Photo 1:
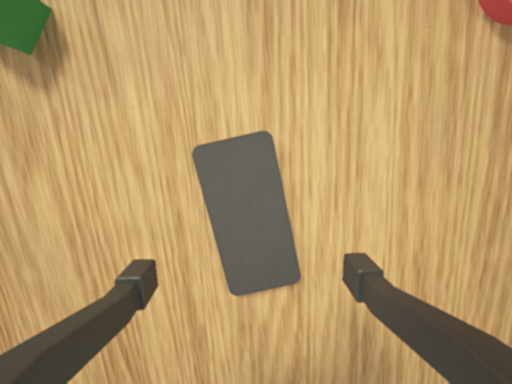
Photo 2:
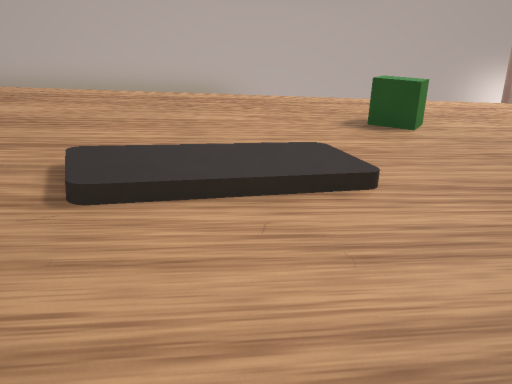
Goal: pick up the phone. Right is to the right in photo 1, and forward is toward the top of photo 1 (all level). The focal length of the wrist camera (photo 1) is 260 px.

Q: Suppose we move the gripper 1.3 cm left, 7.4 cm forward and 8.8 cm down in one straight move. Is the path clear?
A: Yes.

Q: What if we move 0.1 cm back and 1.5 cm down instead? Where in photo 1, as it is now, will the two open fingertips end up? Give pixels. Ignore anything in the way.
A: [167, 259] and [331, 254]

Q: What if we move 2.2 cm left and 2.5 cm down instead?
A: [131, 249] and [285, 245]
